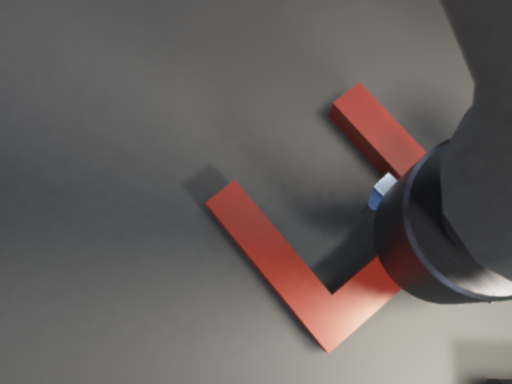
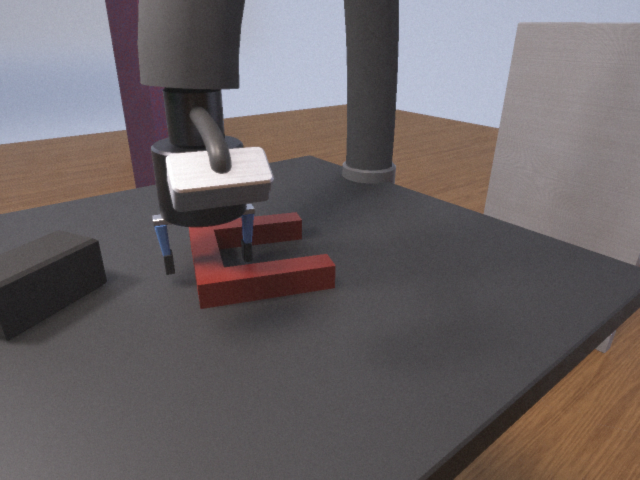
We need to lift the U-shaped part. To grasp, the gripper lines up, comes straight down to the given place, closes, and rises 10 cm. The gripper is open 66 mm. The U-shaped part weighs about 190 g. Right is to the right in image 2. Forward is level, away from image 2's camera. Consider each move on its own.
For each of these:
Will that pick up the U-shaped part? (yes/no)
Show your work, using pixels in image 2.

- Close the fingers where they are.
Open fingertips: (174, 270) and (243, 259)
Their height above the table: 15 mm
Way in: clear.
The fingers overlap it by 9 mm from their tips.
Width at the pads: 25 mm
Once gripped, the pads press on it head-on.
Weight: about 190 g
Center of mass: (243, 254), 42 mm horizontally from the middle of where it's gripped
The pads can hold that.
Answer: yes

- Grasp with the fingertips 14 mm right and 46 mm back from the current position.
Open fingertips: (175, 296) and (250, 283)
Their height above the table: 15 mm
Way in: a finger hits the U-shaped part at (257, 270).
Answer: no

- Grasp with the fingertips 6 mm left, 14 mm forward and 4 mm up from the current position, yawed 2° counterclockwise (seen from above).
Open fingertips: (171, 260) and (238, 249)
Their height above the table: 20 mm
Way in: clear.
The fingers overlap it by 5 mm from their tips.
Width at the pads: 26 mm
Once gripped, the pads press on it about 5° from head-on.
Weight: about 190 g
Center of mass: (243, 254), 38 mm horizontally from the middle of where it's gripped
The pads can hold that.
Answer: yes

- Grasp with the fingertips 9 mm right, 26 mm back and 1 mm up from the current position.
Open fingertips: (176, 283) and (249, 271)
Their height above the table: 16 mm
Way in: a finger hits the U-shaped part at (257, 263).
Answer: no

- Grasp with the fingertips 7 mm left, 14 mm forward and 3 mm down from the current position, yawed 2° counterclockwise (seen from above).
Open fingertips: (172, 266) and (238, 255)
Their height above the table: 12 mm
Way in: clear.
The fingers overlap it by 12 mm from their tips.
Width at the pads: 26 mm
Once gripped, the pads press on it about 5° from head-on.
Weight: about 190 g
Center of mass: (243, 254), 38 mm horizontally from the middle of where it's gripped
The pads can hold that.
Answer: yes

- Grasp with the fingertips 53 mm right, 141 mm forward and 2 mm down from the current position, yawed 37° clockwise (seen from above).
Open fingertips: (252, 211) and (301, 216)
Their height above the table: 13 mm
Way in: clear.
Between the pads: nothing. They close 10 mm to the side of it.
Answer: no
